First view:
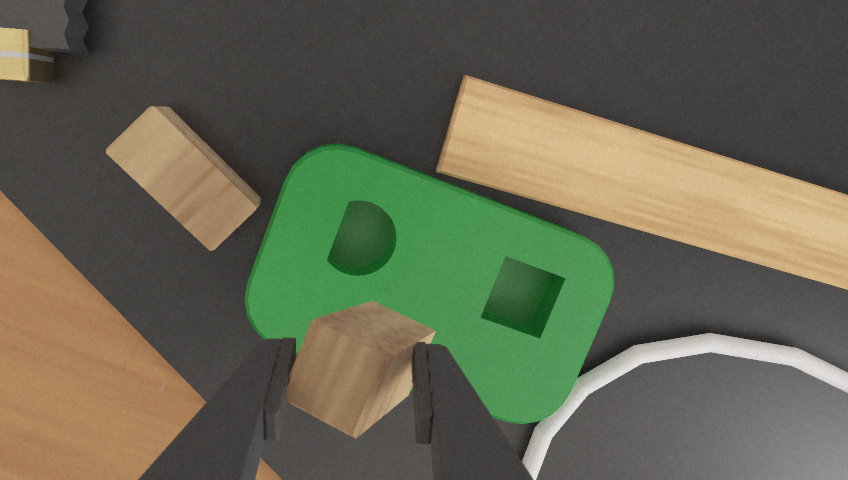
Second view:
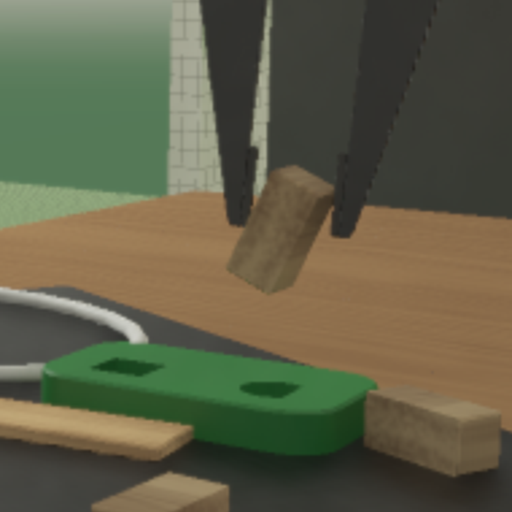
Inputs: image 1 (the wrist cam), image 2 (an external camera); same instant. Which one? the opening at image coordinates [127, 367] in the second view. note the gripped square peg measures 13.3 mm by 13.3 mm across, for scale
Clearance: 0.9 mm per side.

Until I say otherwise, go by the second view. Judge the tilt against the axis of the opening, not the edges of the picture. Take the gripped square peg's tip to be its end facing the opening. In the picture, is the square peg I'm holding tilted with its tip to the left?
Yes
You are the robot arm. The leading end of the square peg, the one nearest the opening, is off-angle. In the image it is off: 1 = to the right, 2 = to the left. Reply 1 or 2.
2
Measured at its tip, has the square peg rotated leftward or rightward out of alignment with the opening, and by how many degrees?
Leftward, 22°
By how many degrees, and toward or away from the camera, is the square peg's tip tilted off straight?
11 degrees, away from the camera.
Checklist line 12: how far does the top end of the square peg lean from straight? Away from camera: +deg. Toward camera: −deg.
-11°
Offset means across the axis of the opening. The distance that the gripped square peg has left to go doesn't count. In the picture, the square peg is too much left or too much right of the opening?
Too much right
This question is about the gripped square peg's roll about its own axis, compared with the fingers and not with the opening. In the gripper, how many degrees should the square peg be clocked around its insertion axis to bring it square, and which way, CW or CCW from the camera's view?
21° CCW
